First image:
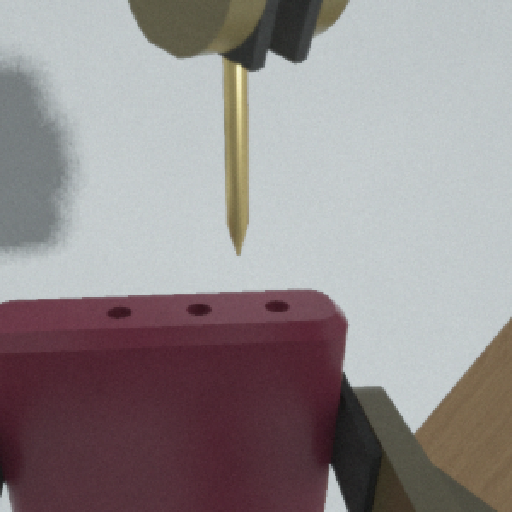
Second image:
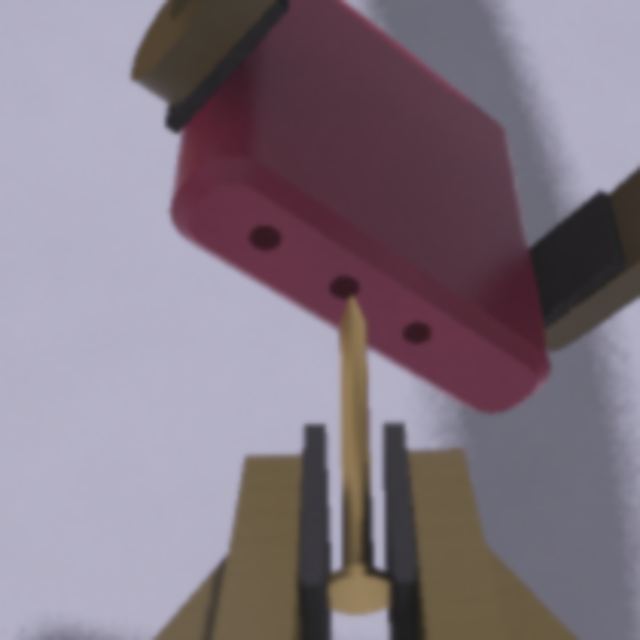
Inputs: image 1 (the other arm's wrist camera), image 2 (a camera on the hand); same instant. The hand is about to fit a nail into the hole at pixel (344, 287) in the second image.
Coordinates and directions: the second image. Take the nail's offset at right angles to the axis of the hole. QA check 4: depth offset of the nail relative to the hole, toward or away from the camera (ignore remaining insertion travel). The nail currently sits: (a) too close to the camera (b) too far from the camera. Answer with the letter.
a
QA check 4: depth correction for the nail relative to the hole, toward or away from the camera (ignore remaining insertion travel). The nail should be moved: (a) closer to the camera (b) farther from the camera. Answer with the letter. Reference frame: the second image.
b
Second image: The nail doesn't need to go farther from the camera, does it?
Yes, it does.
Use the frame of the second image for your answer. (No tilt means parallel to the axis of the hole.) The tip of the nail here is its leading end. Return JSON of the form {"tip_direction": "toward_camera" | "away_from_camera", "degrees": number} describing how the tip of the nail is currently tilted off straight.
{"tip_direction": "toward_camera", "degrees": 3}
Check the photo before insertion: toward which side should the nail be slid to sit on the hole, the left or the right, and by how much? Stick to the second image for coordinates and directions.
The left, 0.7 mm
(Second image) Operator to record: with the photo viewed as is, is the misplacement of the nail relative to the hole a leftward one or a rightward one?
Rightward
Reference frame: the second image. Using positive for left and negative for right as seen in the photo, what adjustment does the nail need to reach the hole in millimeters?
+0.7 mm
